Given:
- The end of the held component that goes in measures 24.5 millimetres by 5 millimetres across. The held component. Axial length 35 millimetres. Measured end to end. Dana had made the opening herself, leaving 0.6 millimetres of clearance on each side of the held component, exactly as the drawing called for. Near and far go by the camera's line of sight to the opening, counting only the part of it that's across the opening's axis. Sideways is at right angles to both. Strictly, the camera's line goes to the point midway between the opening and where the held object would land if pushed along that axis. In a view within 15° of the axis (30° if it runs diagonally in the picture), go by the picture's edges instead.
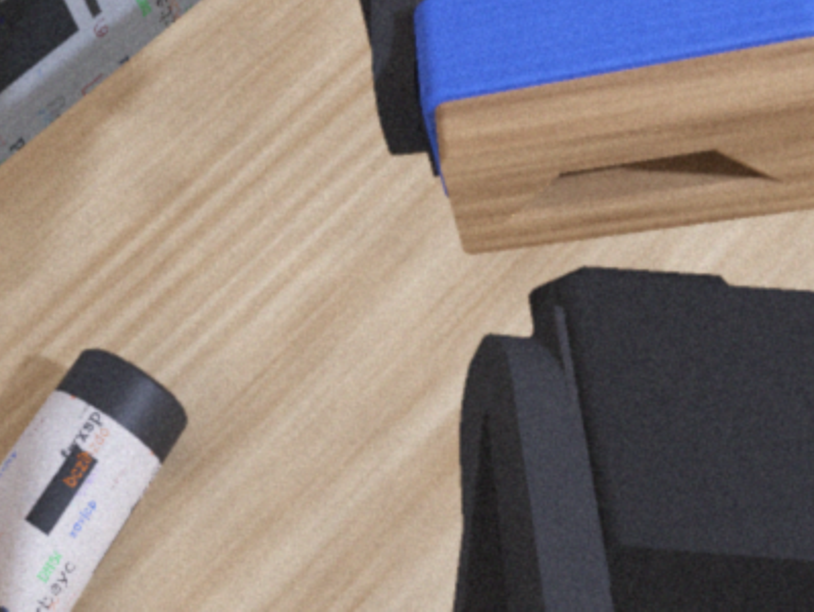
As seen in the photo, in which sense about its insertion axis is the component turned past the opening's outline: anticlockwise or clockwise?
clockwise
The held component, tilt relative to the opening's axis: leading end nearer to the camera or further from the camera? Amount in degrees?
1° further
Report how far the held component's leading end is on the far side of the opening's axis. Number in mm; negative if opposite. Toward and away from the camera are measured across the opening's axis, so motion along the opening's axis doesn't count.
3.3
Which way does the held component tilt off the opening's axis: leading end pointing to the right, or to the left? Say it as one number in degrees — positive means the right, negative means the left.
0
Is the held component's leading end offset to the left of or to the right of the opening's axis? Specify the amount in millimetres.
1.8 mm left
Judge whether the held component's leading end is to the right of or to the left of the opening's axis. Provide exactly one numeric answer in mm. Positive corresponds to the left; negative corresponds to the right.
1.8
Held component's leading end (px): [645, 283]
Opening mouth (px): [638, 183]
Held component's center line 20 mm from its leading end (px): [686, 451]
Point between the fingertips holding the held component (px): [668, 370]
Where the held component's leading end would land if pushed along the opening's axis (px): [625, 203]
